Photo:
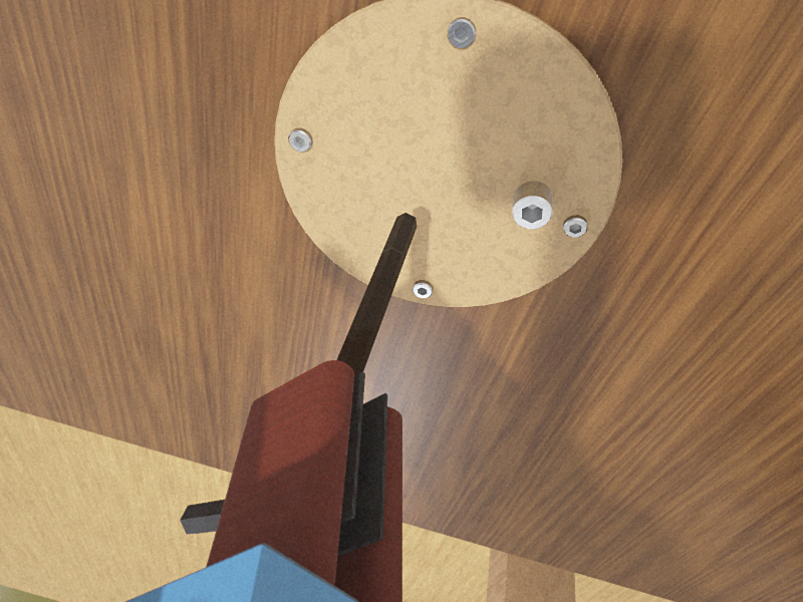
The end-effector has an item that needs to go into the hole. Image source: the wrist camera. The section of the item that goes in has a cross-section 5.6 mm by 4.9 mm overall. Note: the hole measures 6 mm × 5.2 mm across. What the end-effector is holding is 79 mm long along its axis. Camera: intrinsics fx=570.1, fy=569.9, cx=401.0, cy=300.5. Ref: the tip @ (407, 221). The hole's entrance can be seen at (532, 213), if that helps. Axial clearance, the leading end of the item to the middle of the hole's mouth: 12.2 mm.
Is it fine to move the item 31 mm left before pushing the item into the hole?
Not yet. That move goes the wrong way. Tilt the item's rear end 3 degrees right, pivoting on its tip. Shift the item 31 mm right. Then slide it straight in.
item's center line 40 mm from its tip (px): (361, 336)
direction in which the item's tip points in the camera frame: [0.23, -0.67, 0.70]
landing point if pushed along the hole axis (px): (415, 194)
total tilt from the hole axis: 3 degrees
